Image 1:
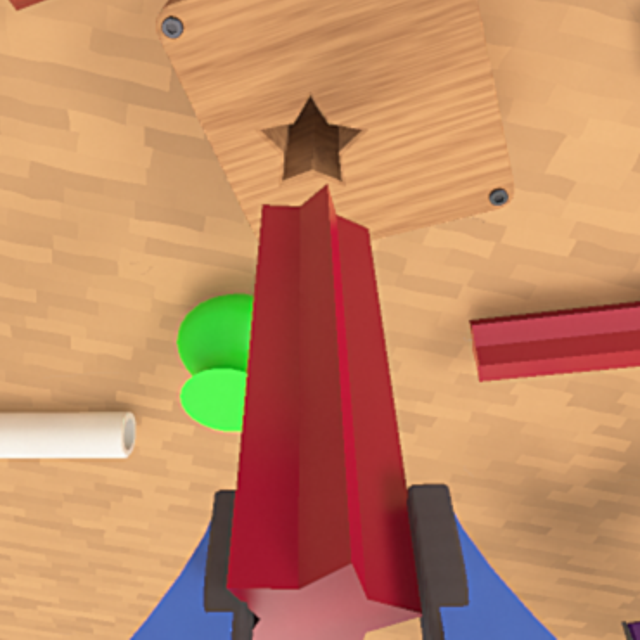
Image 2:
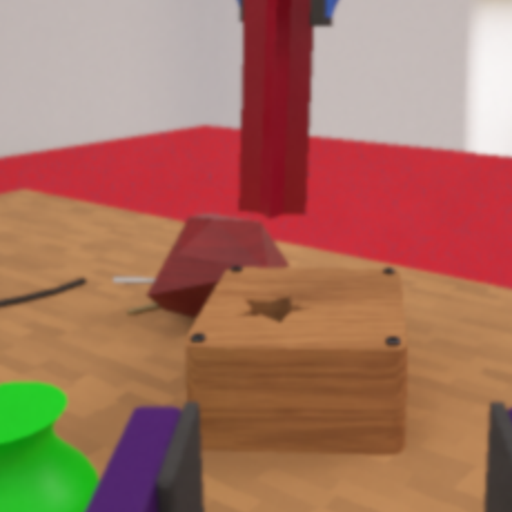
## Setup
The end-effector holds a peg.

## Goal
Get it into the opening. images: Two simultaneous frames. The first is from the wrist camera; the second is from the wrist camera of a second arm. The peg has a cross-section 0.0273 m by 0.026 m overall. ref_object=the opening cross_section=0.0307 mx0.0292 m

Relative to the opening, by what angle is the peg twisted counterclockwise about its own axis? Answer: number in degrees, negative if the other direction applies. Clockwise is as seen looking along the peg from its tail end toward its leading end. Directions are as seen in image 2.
-17

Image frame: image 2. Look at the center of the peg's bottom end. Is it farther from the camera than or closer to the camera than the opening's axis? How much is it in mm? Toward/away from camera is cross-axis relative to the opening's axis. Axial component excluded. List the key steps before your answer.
Image 2: leading end at (273, 210), opening at (272, 307)
Image 1: leading end at (311, 230), opening at (311, 146)
Let g be the gap along the axis, d the offset away from image 2's camera, and s the offset to the right in image 2
s ≈ 1.3 mm
In image 2 it looks 38.9 mm out along the axis: 0.93 g + 0.36 d = 38.9
In image 1 it looks 20.9 mm out along the axis: 0.48 g - 0.75 d - 0.46 s = 20.9
Solving: g = 42.4 mm, d = -1.5 mm
Final answer: Closer, 1.5 mm

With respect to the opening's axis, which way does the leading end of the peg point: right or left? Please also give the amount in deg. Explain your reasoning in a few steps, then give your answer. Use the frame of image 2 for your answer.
Leading end at (273, 210)
50 mm back along its center line: (277, 87)
If it were straight, that would be at (270, 87)
The difference has a component of 6.9 px right
At about 2.54 px/mm, that's 6.9 / 2.54 = 2.7 mm
Its tail end leans asin(2.7 / 50) = 3° that way, so its leading end points left
Final answer: Left, 3°
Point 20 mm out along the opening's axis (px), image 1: (308, 181)
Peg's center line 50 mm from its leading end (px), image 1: (314, 384)
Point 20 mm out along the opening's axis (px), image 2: (271, 261)
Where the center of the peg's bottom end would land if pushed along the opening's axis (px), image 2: (275, 308)
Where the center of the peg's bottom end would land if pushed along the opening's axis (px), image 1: (316, 148)
